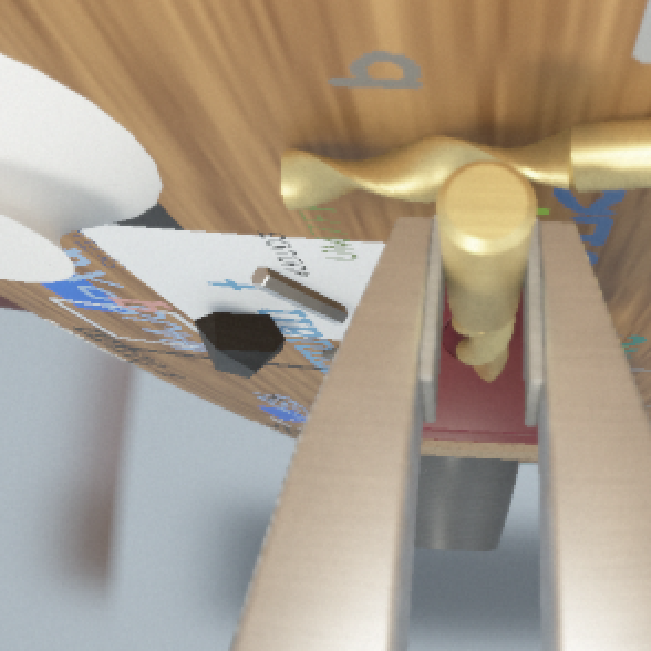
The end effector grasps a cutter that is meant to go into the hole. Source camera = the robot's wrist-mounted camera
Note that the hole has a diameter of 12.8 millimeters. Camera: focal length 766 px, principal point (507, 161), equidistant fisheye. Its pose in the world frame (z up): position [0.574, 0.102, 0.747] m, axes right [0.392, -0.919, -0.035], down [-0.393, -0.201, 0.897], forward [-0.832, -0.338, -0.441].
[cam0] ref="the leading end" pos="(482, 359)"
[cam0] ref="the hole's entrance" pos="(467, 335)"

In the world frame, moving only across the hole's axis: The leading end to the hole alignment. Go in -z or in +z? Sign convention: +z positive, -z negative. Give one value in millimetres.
-7.9

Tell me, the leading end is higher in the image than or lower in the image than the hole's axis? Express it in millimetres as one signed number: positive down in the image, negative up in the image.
8.0

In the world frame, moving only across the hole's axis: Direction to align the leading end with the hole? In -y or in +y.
+y

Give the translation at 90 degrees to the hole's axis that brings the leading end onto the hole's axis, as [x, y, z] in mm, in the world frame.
[-1.3, 3.7, -7.9]

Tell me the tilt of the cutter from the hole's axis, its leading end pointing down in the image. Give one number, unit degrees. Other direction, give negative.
-1

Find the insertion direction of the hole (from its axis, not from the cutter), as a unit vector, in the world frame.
[-0.95, -0.32, 0.00]

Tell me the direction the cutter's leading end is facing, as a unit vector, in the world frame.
[-0.93, -0.36, -0.01]
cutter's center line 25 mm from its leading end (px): (482, 338)
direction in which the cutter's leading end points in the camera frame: [-0.04, 0.43, 0.90]
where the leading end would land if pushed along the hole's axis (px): (480, 365)
